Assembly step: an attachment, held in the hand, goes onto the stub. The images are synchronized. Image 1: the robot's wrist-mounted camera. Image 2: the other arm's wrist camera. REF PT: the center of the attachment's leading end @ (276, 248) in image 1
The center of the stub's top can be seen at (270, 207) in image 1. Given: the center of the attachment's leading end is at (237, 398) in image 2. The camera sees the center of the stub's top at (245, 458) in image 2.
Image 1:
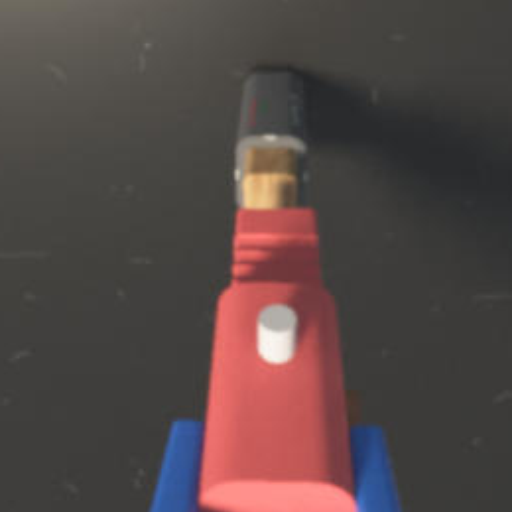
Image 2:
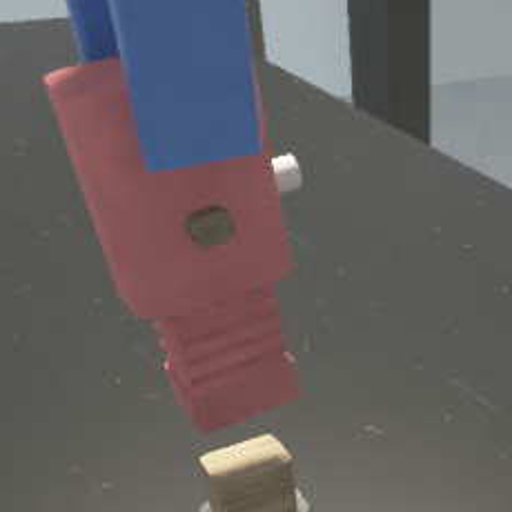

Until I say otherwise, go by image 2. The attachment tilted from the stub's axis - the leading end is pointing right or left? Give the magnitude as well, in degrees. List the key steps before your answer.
Leading end at (237, 398)
50 mm back along its center line: (186, 206)
If it were straight, that would be at (204, 200)
The difference has a component of 19.6 px left
At about 4.7 px/mm, that's 19.6 / 4.7 = 4.2 mm
Its tail end leans asin(4.2 / 50) = 5° that way, so its leading end points right
=> Right, 5°
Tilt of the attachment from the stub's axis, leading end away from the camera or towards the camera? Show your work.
If it were straight, the attachment would be seen about 60° from end-on
It's seen about 58° from end-on
Its tail end leans 60 - 58 = 2° towards the camera, so its leading end points away from the camera
=> Away
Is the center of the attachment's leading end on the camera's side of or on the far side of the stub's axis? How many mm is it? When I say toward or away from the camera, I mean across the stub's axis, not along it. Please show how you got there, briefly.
Image 2: leading end at (237, 398), stub at (245, 458)
Image 1: leading end at (276, 248), stub at (270, 207)
Let g be the gap along the axis, d the offset away from image 2's camera, and s the offset to the right in image 2
s ≈ 0.5 mm
In image 2 it looks 15.5 mm out along the axis: 0.83 g + 0.56 d = 15.5
In image 1 it looks 2.1 mm across the axis (right is positive): -0.96 d + 0.28 s = 2.1
Solving: g = 20.1 mm, d = -2.0 mm
=> Camera's side, 2.0 mm
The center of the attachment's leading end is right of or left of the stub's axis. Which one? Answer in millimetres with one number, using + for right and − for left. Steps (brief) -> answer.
Leading end at (237, 398), stub at (245, 458)
Gap along the axis ≈ 20.2 mm
Pushed straight on, it lands at (248, 462)
Its miss has a component of 1.7 px right
Scale that way ≈ 3.75 px/mm
Offset = 1.7 / 3.75 = 0.5 mm
=> 0.5
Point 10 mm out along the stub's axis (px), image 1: (269, 226)
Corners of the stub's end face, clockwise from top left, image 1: (243, 173), (297, 174), (295, 239), (244, 238)
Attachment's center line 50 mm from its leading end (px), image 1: (276, 411)
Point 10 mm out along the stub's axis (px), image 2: (240, 427)
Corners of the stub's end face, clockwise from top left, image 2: (197, 457), (271, 433), (294, 459), (218, 485)
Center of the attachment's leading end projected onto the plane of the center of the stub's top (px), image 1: (277, 207)
